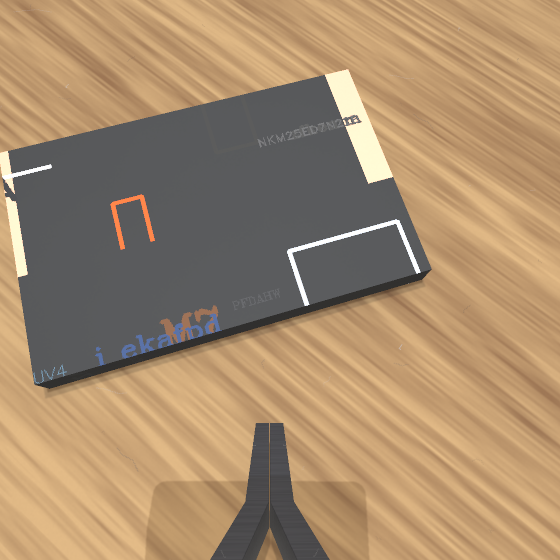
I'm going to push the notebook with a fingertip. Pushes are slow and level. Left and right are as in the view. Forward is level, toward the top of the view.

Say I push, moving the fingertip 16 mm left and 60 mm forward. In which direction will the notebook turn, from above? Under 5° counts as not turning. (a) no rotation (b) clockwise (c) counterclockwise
a

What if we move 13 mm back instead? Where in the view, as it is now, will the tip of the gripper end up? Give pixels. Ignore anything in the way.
(269, 482)

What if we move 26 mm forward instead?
(270, 351)

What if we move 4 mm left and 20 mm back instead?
(256, 508)
